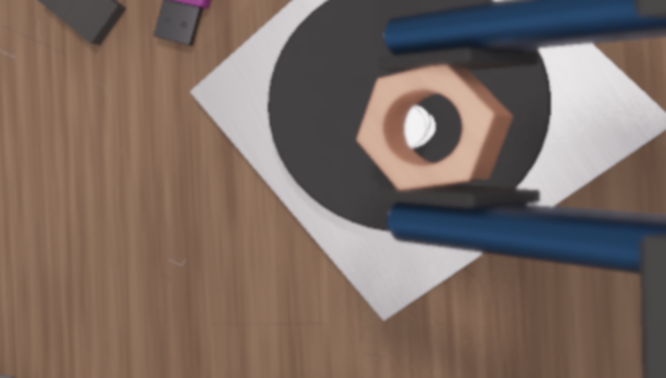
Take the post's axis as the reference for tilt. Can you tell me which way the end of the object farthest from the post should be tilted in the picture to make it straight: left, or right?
Right

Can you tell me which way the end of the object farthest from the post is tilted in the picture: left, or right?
Left

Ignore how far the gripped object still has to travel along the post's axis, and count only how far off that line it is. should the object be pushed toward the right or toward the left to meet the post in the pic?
toward the left
